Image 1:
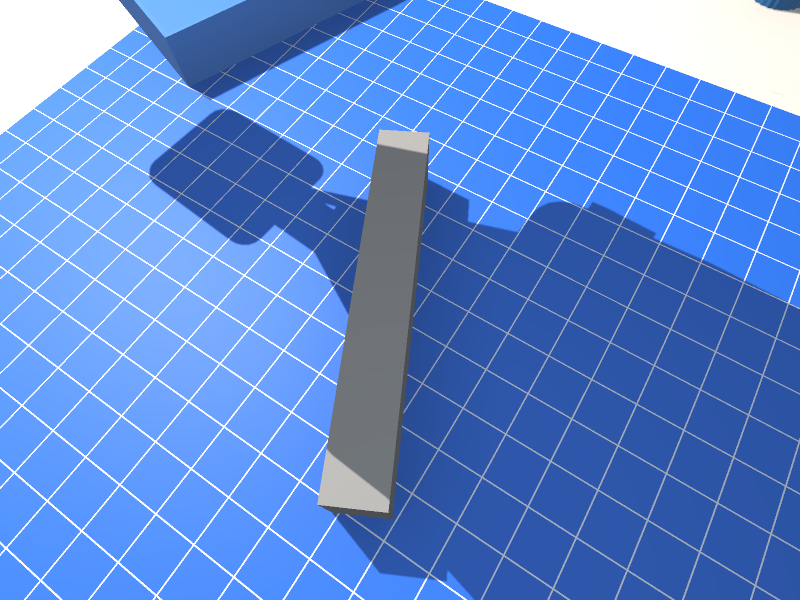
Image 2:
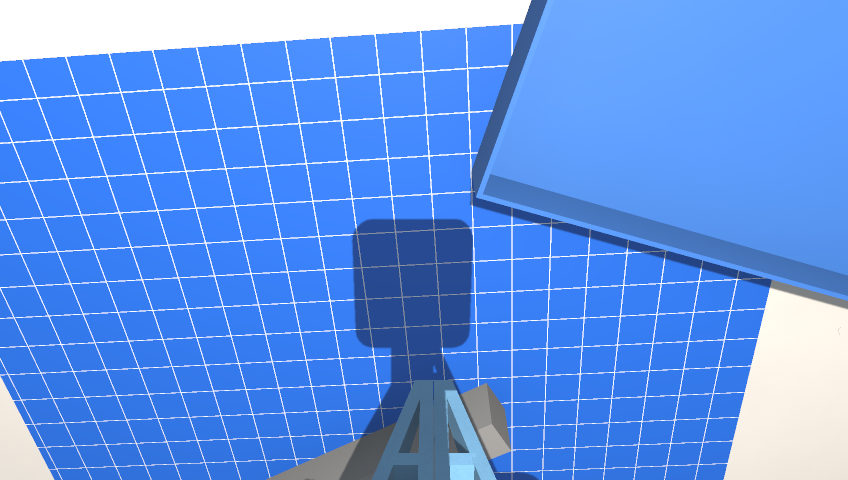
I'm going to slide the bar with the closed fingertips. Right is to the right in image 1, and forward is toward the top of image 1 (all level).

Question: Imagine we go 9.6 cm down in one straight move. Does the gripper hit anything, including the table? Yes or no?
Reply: No
